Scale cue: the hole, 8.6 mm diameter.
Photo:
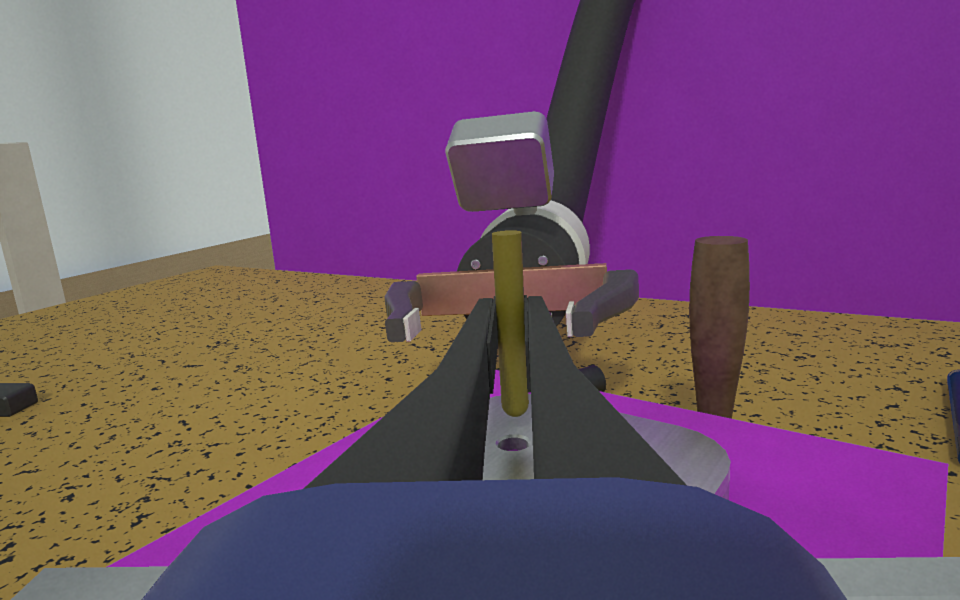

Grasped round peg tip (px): (515, 415)
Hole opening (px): (513, 442)
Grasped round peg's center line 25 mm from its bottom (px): (511, 332)
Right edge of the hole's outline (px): (528, 441)
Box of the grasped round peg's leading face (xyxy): [509, 412, 521, 418]
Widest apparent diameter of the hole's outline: 30 px
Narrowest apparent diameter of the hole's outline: 14 px
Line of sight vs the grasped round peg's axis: 64.9°
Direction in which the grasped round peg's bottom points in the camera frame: [0.06, 0.97, 0.25]
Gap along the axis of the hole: 6.1 mm
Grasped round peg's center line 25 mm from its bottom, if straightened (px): (511, 332)
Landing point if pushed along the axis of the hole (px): (516, 434)
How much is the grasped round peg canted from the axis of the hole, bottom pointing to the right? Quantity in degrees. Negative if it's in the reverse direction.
0.0
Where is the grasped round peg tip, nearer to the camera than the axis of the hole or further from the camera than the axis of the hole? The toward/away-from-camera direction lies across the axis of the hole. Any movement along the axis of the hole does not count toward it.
Further
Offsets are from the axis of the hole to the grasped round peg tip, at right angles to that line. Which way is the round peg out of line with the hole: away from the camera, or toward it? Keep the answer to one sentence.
It is out of line away from the camera.
